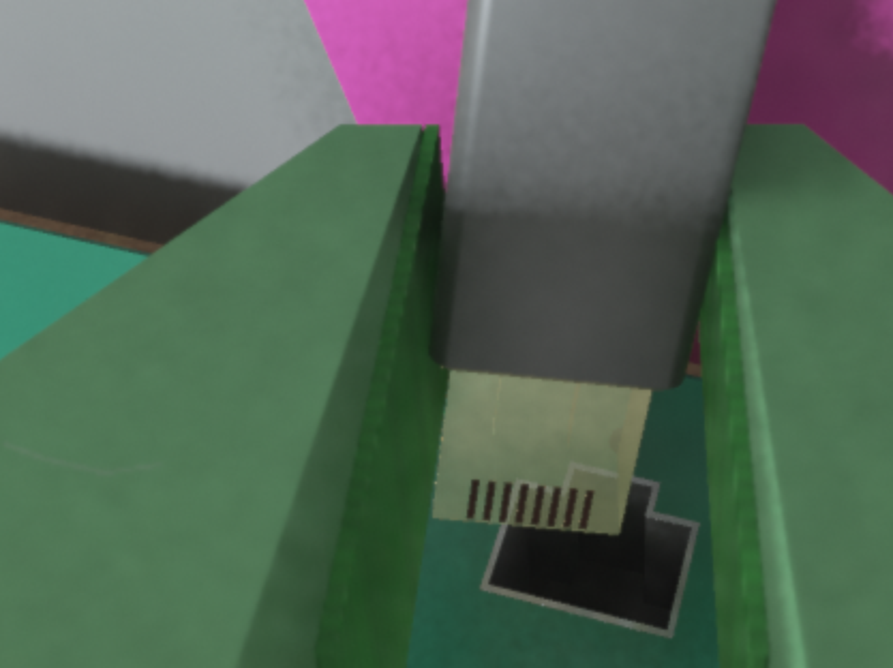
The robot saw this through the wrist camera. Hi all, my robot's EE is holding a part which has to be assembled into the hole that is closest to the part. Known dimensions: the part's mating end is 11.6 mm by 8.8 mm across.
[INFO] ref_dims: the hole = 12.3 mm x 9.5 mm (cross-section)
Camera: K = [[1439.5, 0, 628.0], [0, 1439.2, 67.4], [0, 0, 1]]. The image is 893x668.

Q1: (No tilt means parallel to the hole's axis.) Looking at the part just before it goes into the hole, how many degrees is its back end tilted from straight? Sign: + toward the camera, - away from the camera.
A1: -14°

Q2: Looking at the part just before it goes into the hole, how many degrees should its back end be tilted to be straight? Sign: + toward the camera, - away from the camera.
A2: +14°

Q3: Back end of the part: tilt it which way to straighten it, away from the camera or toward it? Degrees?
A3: Toward the camera, 14°

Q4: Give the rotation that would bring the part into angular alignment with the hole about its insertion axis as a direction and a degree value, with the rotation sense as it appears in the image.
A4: clockwise 14 deg

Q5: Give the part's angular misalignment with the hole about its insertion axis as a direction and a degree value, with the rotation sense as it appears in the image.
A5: anticlockwise 14 deg

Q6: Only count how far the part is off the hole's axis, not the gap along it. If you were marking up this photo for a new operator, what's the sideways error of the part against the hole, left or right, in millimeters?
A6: Left, 4 mm

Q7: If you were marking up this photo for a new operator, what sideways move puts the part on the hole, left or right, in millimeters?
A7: Right, 4 mm

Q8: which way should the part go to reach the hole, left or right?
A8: right

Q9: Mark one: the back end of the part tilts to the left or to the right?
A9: right

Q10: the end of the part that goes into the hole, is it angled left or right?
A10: left

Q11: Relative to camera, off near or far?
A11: Far

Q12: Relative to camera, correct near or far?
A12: Near

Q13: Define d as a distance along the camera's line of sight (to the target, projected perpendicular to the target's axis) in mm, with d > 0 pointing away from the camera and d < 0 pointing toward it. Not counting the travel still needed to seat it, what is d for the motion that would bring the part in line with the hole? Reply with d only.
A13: -1
